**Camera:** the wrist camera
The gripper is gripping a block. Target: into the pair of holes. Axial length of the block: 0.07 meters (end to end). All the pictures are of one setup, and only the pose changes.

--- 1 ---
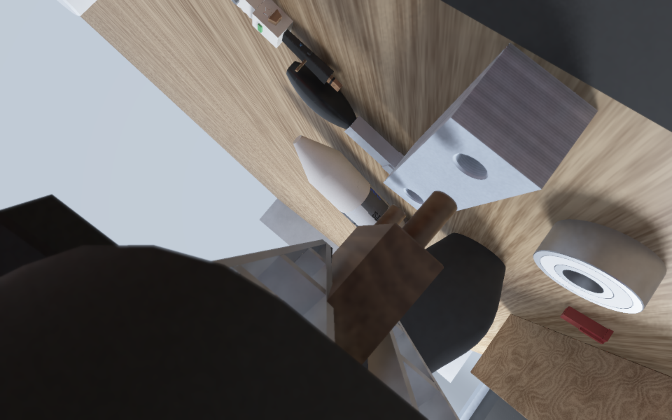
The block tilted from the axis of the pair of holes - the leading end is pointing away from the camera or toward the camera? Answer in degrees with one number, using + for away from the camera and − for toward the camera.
-2

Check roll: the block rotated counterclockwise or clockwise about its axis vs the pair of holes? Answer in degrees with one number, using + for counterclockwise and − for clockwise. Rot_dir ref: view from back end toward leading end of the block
-2

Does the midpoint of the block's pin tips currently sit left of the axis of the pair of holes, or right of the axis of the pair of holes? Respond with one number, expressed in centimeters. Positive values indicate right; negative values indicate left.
-0.03

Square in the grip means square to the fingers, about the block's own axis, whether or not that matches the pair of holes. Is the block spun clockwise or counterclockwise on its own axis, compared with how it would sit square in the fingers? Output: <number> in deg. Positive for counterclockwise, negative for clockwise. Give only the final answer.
11

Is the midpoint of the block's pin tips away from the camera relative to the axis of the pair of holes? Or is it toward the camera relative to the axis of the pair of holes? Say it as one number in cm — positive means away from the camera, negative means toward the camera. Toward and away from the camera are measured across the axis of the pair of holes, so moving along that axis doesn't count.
0.34

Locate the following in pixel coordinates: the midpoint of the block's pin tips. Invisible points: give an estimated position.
(418, 205)

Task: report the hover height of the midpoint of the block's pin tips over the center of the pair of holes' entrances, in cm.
0.74 cm

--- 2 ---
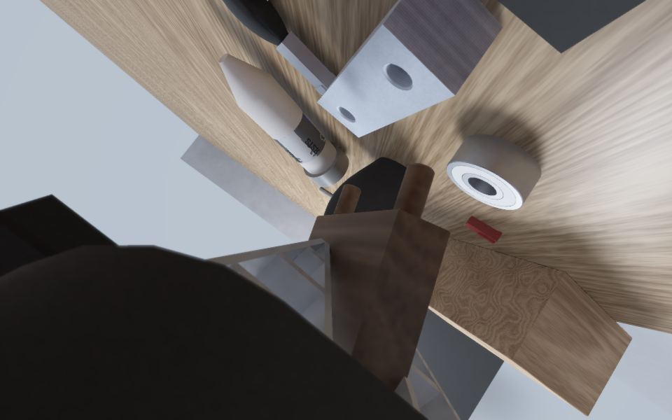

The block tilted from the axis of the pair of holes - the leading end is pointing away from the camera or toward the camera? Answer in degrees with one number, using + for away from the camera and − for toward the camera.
4

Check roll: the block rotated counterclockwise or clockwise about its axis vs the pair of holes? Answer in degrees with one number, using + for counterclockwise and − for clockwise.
0

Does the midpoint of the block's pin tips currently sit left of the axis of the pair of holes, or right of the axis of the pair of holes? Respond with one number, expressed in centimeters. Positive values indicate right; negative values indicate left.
1.86

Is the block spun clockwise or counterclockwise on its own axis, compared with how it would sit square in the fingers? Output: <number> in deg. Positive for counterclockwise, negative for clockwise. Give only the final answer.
-1

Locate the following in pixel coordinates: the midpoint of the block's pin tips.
(380, 179)

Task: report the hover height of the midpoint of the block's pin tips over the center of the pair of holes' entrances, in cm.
1.92 cm

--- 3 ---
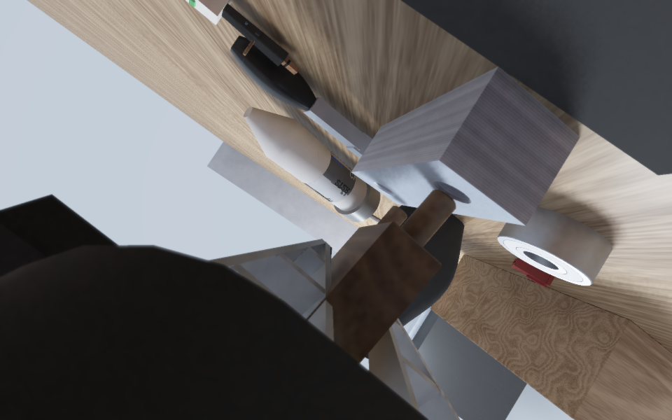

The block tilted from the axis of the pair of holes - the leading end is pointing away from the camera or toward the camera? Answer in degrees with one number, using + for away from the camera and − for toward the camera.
4

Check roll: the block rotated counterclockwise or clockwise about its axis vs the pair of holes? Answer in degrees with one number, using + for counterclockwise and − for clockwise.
12

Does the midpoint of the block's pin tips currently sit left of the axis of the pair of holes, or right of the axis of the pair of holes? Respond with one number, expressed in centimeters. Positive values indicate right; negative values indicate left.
0.44

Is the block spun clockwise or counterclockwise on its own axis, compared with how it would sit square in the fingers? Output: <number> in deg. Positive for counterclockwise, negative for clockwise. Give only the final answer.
12

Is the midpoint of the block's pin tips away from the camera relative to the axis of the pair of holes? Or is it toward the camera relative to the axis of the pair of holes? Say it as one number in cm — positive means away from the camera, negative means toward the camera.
0.62

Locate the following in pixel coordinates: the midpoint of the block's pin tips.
(418, 205)

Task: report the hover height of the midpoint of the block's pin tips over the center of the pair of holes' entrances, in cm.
0.16 cm

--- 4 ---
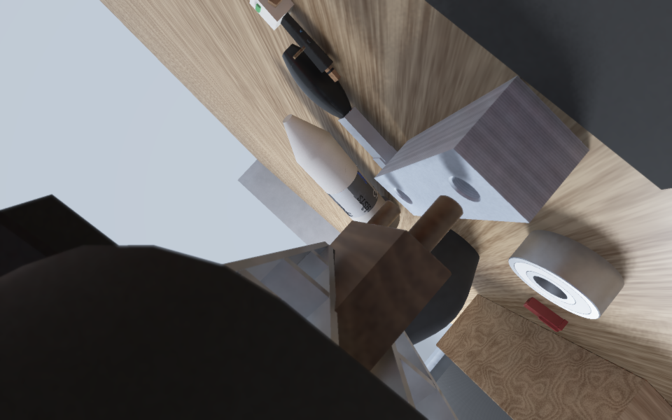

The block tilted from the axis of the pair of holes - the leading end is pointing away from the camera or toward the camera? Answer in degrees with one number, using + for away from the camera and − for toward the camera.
0

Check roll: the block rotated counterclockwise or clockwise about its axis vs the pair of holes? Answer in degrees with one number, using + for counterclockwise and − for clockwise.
0

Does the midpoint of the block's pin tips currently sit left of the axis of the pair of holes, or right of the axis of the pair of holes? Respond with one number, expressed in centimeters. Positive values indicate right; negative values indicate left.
0.01

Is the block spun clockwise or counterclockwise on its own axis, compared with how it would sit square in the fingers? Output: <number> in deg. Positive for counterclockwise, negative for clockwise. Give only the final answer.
6

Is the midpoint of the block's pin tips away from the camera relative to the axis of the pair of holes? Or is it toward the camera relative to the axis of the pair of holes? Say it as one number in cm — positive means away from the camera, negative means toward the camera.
-0.02

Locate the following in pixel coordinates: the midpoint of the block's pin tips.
(417, 204)

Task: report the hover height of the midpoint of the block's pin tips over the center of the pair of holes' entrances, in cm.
0.48 cm

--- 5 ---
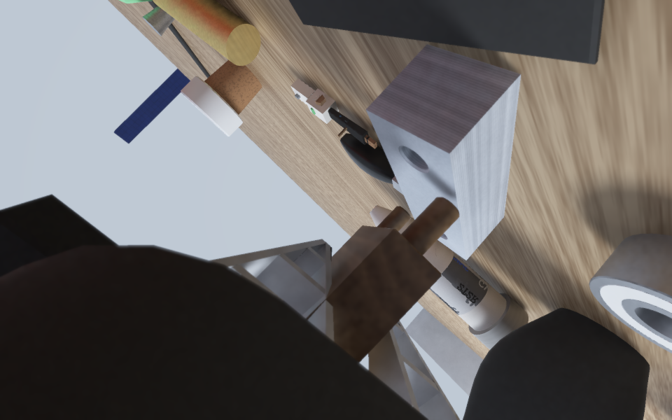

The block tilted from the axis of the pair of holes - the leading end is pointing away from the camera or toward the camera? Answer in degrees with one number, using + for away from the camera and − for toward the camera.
-1

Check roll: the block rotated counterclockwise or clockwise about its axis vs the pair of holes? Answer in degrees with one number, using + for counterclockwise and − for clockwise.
-34

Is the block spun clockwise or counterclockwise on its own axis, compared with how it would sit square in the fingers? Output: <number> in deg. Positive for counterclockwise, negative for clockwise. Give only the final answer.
12

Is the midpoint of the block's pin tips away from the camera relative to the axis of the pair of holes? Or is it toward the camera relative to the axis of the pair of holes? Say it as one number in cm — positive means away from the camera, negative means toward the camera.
0.46

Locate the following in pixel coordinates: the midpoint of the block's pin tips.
(422, 209)

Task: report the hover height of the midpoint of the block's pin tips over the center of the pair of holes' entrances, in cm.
0.15 cm

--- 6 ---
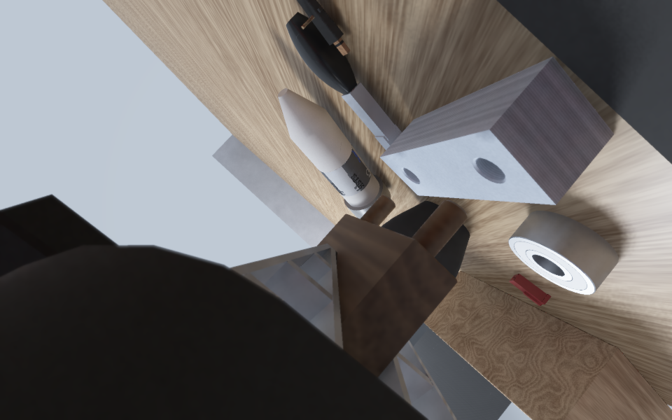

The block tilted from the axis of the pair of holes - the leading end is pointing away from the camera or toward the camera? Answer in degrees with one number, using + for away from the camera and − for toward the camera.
0

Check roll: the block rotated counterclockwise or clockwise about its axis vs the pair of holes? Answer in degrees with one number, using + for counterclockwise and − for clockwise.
0

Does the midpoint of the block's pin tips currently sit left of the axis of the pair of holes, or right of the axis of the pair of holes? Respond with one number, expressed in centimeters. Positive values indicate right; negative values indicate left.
0.00

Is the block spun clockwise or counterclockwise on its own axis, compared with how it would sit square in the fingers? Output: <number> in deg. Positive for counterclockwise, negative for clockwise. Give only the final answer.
0

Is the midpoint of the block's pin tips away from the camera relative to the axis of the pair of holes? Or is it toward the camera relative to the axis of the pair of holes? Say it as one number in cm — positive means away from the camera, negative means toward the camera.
0.00

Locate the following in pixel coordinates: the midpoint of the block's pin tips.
(415, 203)

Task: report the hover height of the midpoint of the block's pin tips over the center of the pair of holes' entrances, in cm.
1.24 cm

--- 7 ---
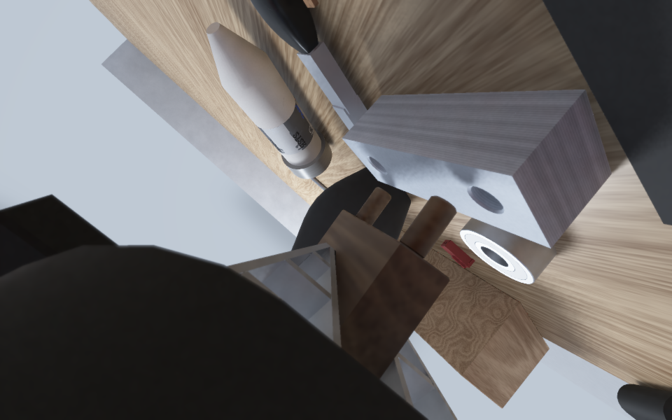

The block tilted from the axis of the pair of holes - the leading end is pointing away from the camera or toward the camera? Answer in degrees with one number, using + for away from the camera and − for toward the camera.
-5

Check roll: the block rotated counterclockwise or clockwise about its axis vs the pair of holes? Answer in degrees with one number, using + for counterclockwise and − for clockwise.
19

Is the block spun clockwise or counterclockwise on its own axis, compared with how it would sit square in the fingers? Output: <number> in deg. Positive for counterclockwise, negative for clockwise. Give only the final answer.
0

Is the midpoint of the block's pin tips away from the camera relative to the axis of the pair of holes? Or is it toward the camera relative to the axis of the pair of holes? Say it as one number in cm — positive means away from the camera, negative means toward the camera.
0.76

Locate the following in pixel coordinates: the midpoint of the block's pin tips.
(408, 196)

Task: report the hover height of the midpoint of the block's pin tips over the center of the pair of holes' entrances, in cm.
0.39 cm

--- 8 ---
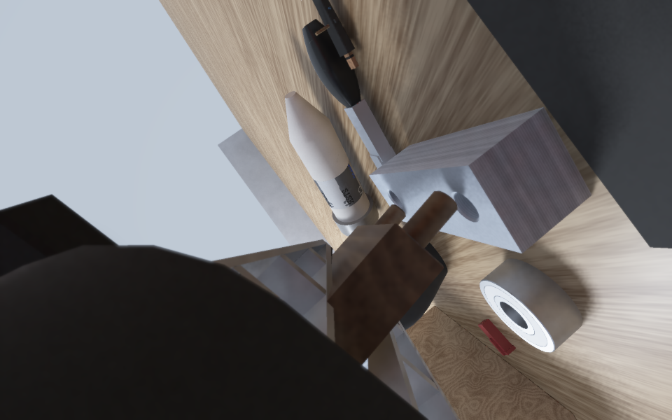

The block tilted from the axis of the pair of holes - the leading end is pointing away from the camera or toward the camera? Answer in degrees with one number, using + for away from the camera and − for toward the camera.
-4

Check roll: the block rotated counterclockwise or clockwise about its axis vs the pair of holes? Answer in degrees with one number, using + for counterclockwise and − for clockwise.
11

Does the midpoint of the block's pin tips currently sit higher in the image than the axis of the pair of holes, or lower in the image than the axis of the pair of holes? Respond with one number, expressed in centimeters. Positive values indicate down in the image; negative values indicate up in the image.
0.00

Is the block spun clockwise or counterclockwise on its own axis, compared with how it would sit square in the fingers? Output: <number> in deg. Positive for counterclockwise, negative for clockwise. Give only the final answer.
11

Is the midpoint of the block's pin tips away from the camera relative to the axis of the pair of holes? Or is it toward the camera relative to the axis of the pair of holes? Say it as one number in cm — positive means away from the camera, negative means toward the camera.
0.00

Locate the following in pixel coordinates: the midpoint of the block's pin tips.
(417, 205)

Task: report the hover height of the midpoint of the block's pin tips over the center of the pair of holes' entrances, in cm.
0.16 cm
